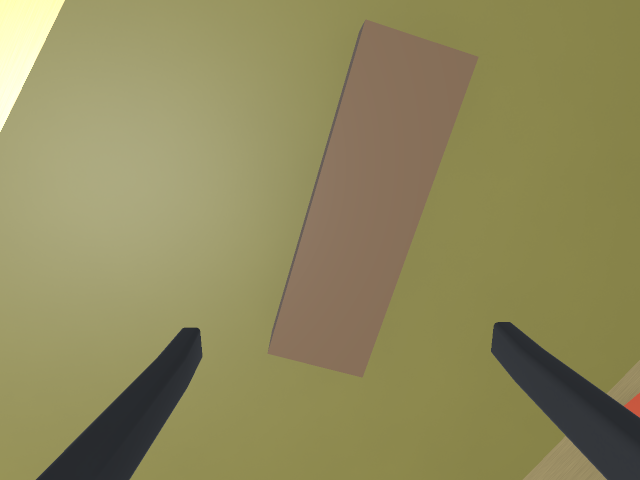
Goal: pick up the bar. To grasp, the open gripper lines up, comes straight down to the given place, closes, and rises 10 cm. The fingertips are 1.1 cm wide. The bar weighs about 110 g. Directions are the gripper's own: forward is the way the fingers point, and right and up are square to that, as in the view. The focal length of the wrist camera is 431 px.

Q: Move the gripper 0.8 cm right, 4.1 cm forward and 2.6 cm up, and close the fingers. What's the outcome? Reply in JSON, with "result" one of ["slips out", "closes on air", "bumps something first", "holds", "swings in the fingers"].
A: {"result": "closes on air"}

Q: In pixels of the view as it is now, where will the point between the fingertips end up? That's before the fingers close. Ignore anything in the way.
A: (359, 228)

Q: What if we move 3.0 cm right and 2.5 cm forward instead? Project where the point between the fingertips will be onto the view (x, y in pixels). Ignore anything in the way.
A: (423, 306)
